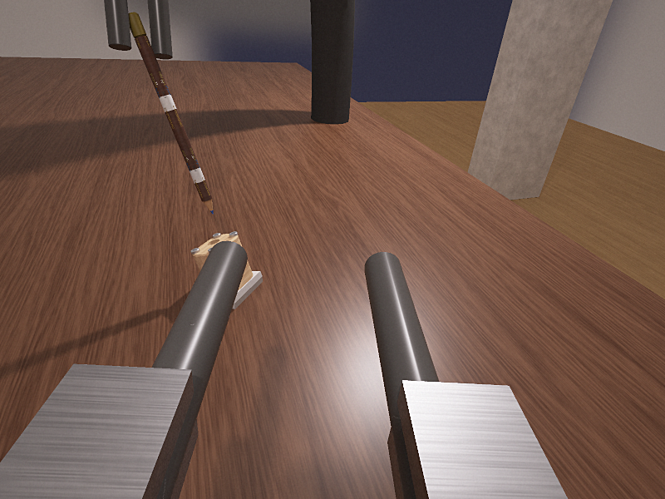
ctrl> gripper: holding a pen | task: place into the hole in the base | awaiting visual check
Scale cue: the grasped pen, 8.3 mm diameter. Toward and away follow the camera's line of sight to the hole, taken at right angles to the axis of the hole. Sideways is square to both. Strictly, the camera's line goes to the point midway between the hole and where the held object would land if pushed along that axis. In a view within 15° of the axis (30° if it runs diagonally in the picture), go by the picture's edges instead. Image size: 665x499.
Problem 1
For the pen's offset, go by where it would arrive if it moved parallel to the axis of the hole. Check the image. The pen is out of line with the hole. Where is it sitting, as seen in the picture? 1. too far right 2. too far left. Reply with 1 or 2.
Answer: 1
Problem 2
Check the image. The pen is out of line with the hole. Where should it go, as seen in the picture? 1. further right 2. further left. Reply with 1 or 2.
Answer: 2
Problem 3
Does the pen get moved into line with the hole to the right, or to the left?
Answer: left
